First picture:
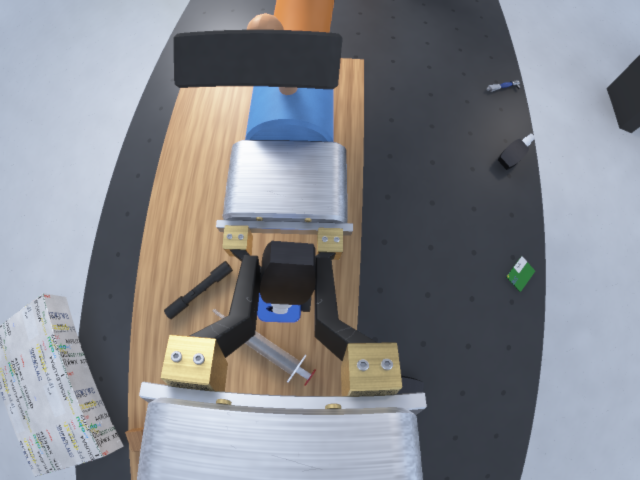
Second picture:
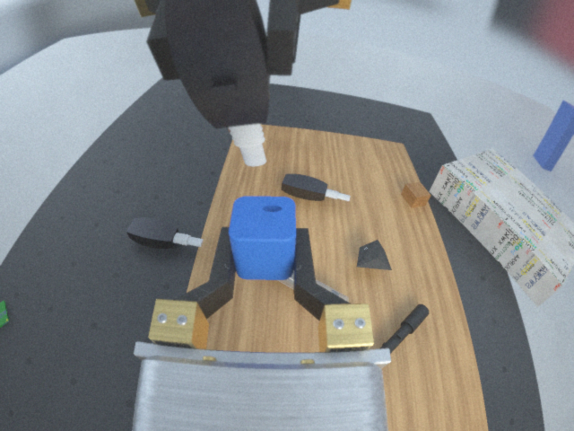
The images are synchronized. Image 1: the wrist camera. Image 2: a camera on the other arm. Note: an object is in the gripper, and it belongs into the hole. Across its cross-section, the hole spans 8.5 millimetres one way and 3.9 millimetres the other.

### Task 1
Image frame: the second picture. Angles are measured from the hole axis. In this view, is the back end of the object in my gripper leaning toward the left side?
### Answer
Yes
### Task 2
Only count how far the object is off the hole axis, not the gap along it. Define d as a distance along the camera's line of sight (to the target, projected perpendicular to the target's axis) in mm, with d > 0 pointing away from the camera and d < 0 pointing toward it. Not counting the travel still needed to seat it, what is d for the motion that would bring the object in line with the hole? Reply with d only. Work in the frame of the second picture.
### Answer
-2.3
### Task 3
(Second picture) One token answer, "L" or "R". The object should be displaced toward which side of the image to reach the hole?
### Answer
R
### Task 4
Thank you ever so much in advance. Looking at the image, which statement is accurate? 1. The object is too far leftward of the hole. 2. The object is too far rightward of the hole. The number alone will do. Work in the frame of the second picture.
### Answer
1
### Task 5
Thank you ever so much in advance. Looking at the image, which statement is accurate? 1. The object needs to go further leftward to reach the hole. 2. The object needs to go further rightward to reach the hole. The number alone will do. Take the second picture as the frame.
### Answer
2
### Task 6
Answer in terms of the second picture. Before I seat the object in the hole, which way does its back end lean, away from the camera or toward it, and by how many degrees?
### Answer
Toward the camera, by 16 degrees.
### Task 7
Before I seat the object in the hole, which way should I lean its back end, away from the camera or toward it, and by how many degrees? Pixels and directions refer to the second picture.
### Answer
Away from the camera, by 16 degrees.
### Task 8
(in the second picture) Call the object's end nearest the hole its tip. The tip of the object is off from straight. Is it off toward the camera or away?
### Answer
away
